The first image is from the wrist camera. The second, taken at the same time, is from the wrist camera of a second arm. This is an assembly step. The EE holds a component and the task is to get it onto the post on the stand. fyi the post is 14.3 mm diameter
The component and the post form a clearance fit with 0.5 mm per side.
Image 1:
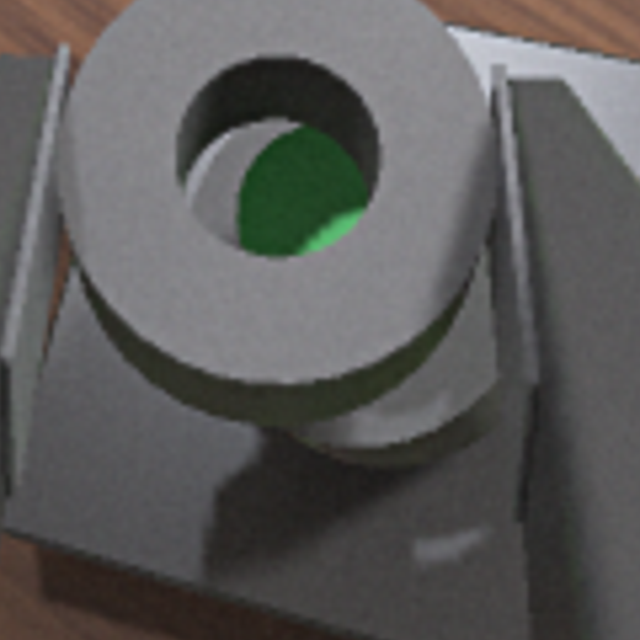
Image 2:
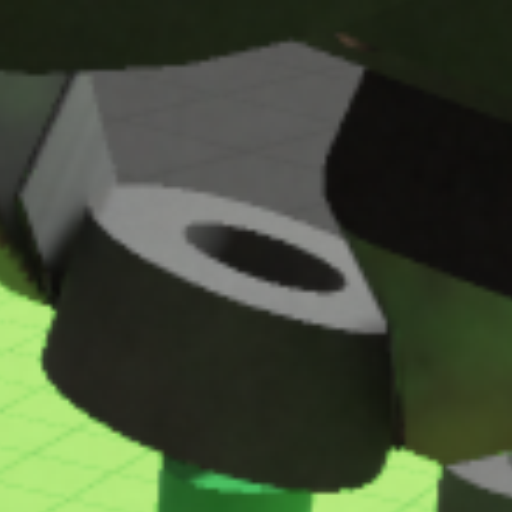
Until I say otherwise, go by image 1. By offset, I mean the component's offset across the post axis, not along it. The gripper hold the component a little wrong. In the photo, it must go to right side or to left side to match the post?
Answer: Right side
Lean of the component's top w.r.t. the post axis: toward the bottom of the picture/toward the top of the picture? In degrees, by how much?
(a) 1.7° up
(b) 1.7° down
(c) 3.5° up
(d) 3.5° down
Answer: c
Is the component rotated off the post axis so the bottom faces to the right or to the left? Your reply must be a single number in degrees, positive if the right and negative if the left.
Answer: -13.8
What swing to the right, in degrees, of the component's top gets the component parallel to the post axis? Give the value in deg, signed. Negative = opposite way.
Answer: -13.8
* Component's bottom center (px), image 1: [275, 213]
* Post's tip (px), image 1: [319, 208]
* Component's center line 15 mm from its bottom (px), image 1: [277, 153]
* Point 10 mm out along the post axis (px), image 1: [293, 179]
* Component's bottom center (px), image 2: [211, 413]
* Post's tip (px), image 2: [238, 465]
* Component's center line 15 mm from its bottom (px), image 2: [264, 257]
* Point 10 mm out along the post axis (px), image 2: [246, 359]
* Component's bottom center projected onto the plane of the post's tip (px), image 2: [207, 465]
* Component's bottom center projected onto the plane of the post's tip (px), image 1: [289, 226]
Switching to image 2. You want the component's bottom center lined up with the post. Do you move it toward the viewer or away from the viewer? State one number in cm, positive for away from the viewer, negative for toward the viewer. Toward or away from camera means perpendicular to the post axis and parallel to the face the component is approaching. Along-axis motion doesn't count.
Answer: 0.08
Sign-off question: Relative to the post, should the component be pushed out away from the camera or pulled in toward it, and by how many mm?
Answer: Out away from the camera, 0.8 mm
